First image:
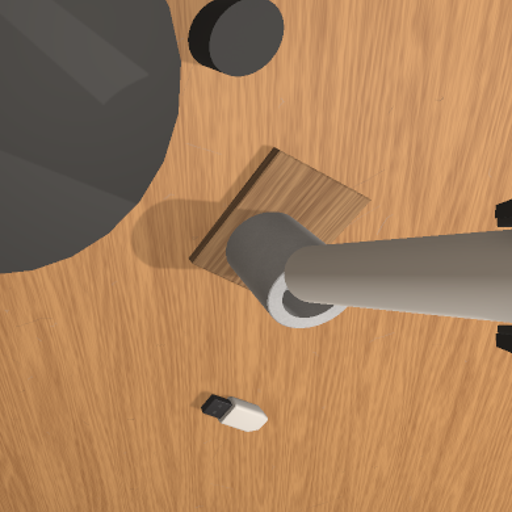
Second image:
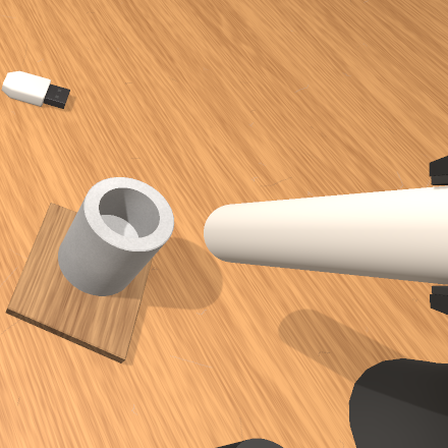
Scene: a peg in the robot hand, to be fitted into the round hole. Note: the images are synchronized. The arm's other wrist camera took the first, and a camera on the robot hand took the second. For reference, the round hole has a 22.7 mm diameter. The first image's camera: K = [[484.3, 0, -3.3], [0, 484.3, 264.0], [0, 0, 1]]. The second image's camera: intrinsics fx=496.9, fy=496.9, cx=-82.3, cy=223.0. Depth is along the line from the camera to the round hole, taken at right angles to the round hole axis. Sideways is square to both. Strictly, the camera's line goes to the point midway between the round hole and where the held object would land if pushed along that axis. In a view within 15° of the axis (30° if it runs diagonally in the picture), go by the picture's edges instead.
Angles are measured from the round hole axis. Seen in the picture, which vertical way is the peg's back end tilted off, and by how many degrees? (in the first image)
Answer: Up, 23°
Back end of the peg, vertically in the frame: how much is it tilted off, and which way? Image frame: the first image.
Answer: 23°, up
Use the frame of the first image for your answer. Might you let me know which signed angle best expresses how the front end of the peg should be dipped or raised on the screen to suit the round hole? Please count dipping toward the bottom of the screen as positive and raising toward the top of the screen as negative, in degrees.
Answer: -23°
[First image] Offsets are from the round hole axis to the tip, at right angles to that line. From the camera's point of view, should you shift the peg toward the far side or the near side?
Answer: The far side
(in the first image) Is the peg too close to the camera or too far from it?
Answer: Too close
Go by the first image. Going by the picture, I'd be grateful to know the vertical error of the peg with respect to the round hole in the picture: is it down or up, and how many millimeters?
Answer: Up, 4.7 mm
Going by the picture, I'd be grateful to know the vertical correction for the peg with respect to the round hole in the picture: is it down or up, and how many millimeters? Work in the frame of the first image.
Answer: Down, 4.7 mm
